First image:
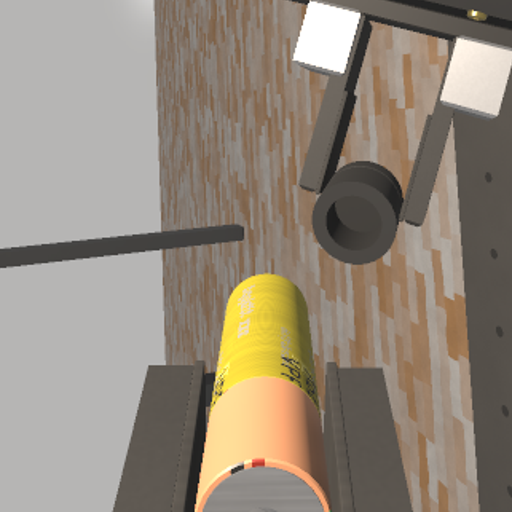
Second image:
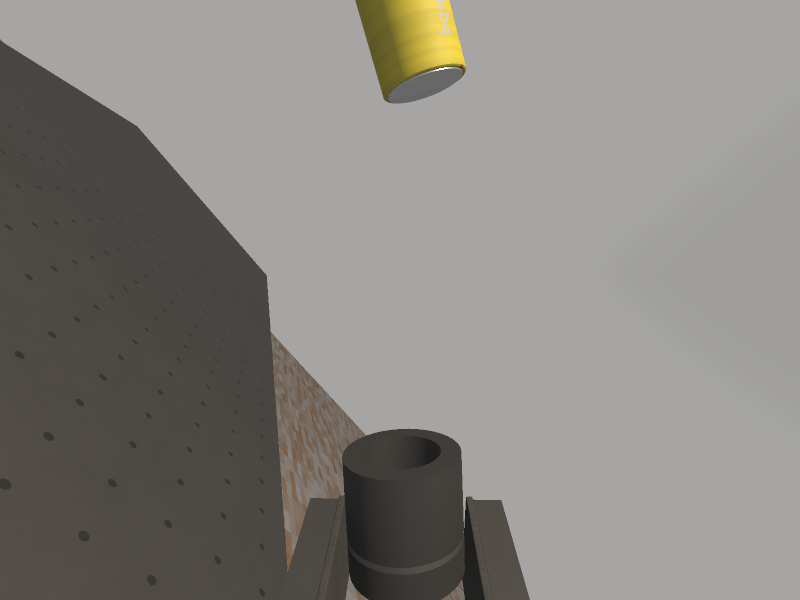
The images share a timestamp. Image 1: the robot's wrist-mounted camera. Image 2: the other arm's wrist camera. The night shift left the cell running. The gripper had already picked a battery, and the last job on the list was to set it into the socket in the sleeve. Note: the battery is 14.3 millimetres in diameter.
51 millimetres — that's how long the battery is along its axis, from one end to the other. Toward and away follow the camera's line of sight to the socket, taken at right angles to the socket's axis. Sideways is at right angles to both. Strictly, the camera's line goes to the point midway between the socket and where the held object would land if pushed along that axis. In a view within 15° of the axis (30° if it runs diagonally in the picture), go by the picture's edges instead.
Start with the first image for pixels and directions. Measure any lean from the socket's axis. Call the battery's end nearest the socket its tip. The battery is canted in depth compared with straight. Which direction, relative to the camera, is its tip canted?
Away from the camera
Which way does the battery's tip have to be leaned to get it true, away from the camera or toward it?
Toward
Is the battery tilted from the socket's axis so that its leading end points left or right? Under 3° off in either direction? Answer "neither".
Left
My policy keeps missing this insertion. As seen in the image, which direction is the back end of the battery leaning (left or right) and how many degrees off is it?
Right, 13 degrees
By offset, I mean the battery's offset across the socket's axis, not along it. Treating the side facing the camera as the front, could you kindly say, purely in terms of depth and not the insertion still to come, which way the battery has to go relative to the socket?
Toward the back
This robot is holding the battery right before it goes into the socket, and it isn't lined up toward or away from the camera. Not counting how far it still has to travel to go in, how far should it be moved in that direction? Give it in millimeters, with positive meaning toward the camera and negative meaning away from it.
-2.1 mm
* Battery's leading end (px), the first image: (267, 312)
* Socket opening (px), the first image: (353, 223)
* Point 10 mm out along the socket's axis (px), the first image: (347, 236)
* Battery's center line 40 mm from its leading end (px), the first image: (264, 463)
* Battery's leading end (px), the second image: (425, 87)
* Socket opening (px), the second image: (401, 451)
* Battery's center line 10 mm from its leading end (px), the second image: (407, 23)
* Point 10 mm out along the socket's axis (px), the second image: (399, 400)
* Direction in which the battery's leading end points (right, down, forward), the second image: [0.29, 0.94, 0.19]
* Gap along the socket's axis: 64.5 mm
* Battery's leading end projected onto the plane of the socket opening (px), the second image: (439, 458)
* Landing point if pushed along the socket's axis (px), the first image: (331, 202)
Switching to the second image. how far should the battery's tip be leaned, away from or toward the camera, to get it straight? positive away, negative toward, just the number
-6°
